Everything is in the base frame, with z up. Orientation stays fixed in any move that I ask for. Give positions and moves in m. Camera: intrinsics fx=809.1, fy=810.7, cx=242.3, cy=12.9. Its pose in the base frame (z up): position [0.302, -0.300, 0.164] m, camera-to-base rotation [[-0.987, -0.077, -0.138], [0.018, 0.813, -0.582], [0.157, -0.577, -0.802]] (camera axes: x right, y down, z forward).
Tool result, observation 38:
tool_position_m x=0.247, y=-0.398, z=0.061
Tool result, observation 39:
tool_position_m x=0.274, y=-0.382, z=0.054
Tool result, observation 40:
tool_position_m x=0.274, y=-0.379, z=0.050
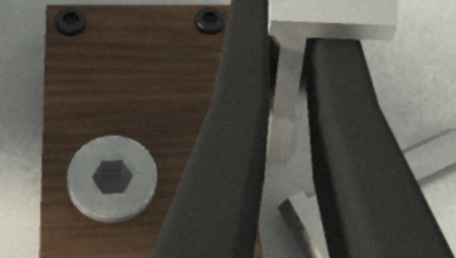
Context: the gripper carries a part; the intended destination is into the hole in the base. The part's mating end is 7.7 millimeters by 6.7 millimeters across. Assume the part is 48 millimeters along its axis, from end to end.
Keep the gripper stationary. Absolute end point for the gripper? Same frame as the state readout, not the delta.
x=0.274, y=-0.379, z=0.050

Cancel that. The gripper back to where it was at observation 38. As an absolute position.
x=0.247, y=-0.398, z=0.061

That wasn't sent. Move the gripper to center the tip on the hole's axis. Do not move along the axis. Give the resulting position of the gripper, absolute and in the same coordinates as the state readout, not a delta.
x=0.306, y=-0.376, z=0.050
